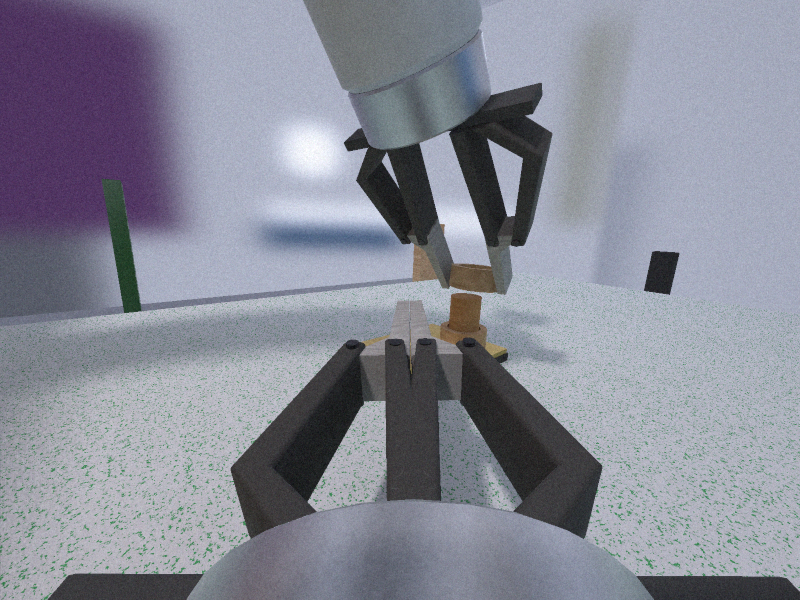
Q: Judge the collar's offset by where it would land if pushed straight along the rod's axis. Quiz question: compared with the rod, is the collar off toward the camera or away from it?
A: Toward it
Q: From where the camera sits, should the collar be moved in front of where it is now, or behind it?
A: behind
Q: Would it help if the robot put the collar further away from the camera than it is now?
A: Yes
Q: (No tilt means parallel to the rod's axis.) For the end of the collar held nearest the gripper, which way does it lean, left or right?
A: right
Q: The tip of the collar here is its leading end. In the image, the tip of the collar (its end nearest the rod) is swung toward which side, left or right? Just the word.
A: left
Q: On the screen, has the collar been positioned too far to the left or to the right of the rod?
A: It has been positioned too far to the right.
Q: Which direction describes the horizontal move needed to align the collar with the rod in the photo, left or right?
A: Left
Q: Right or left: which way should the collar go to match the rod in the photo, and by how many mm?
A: Left, 5.6 mm
